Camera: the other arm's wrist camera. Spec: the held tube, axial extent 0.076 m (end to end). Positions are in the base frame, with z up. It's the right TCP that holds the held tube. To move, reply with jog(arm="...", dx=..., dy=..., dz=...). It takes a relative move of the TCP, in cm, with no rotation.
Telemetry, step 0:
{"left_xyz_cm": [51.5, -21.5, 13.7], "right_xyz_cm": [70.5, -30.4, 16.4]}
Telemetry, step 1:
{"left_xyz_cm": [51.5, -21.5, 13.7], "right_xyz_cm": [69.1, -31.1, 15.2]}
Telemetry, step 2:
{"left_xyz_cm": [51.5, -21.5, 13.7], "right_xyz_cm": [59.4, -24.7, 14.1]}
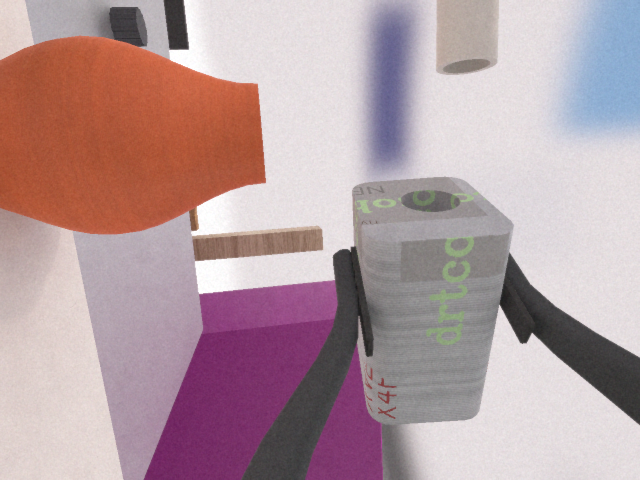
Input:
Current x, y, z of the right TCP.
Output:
[59.4, -24.7, 14.1]
